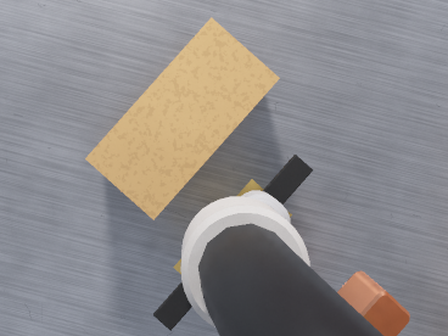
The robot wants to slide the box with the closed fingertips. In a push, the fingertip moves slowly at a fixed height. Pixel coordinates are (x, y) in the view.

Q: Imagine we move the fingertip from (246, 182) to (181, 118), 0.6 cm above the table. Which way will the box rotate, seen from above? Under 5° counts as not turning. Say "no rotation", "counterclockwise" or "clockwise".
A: no rotation
